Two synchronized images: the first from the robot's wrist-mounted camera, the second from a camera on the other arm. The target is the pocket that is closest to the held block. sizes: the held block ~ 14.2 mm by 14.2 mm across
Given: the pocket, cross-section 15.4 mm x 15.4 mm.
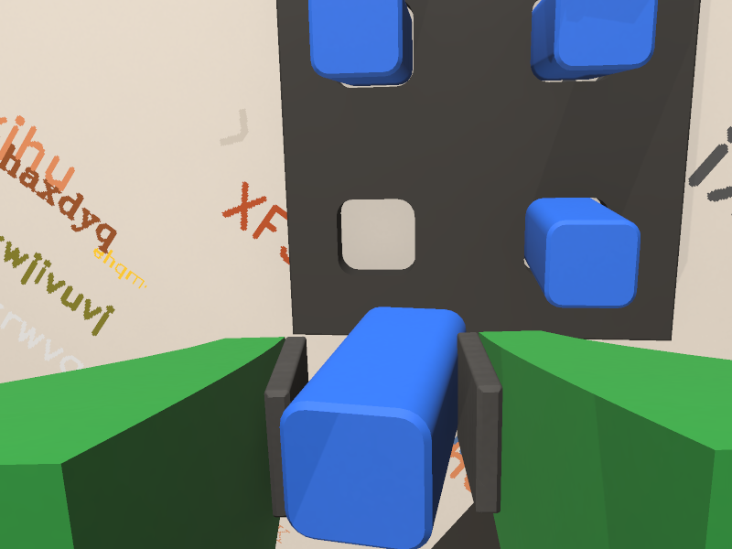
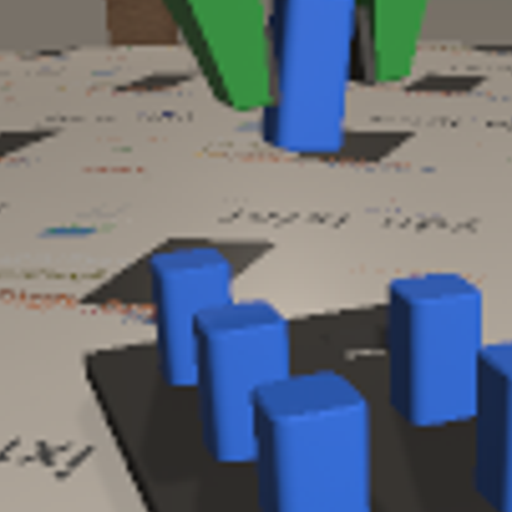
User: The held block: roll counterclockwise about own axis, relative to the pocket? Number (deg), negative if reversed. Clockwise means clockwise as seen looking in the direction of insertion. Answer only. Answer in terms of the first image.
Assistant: 0.4

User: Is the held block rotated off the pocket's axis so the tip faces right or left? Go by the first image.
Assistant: Right

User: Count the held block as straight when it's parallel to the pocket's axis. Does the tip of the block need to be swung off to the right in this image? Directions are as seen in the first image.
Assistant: No.

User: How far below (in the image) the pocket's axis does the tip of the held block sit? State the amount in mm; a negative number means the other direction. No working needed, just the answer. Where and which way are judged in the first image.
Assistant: 8

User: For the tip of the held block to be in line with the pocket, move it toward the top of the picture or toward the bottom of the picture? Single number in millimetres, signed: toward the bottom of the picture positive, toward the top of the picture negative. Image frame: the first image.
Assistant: -8

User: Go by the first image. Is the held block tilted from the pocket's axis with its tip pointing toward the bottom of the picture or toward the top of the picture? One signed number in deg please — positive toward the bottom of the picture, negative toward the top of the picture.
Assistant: 0.1
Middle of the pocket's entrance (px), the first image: [375, 238]
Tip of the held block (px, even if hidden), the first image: [414, 356]
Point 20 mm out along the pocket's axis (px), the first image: [363, 260]
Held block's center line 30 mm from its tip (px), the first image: [359, 468]
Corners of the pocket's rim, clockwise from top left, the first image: [335, 199], [414, 198], [415, 276], [338, 275]
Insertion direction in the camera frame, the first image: [0.12, -0.23, 0.97]
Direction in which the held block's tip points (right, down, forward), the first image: [0.24, -0.22, 0.95]
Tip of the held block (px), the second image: [300, 145]
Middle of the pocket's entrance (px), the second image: [363, 340]
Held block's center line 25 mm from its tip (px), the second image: [310, 25]
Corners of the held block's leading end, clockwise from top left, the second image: [260, 139], [319, 140], [340, 151], [279, 150]
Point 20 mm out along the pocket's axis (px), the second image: [361, 250]
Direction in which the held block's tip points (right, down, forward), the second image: [-0.09, 0.88, 0.46]
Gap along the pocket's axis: 42 mm
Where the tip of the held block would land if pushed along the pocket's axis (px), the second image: [308, 334]
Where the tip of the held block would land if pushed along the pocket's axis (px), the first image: [424, 281]
